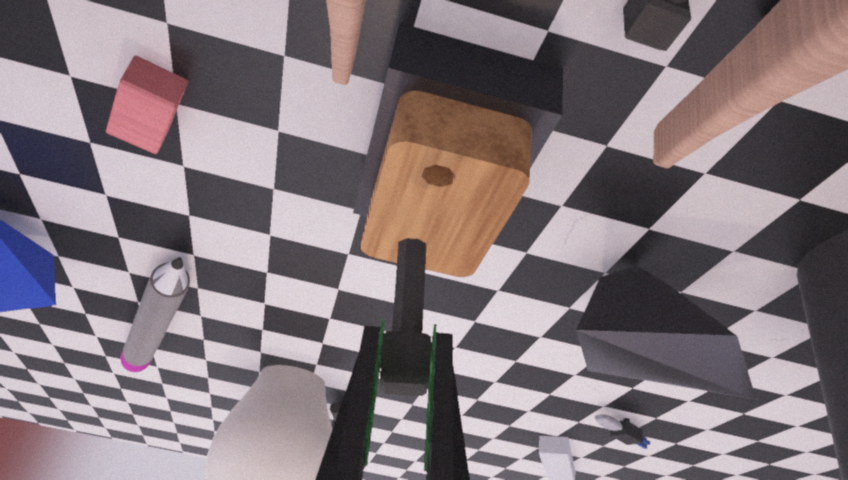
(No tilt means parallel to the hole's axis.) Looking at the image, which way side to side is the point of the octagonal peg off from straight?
Left
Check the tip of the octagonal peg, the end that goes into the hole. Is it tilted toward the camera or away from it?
Toward the camera
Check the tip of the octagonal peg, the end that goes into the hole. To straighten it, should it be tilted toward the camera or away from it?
Away from it
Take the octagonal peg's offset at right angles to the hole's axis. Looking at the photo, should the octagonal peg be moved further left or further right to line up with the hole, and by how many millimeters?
Further right, 3 mm
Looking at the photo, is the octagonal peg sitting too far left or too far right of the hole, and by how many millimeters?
Too far left, 3 mm
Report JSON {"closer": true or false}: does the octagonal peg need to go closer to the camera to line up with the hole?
{"closer": true}
